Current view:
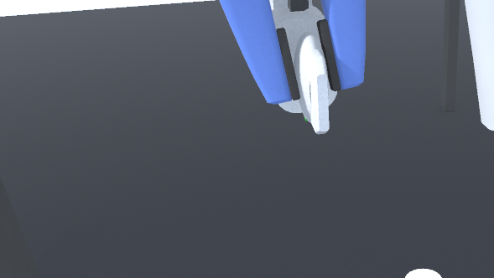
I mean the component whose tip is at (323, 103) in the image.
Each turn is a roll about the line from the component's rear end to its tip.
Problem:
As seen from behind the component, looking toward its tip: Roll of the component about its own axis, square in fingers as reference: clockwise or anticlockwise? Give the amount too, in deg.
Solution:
Anticlockwise, 7 degrees

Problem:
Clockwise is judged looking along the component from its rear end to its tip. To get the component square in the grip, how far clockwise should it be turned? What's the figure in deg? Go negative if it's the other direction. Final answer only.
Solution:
7

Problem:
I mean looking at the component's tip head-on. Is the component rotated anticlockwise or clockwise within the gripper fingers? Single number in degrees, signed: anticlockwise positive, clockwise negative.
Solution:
-7

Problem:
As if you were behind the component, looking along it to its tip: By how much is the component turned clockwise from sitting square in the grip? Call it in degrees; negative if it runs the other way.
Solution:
-7
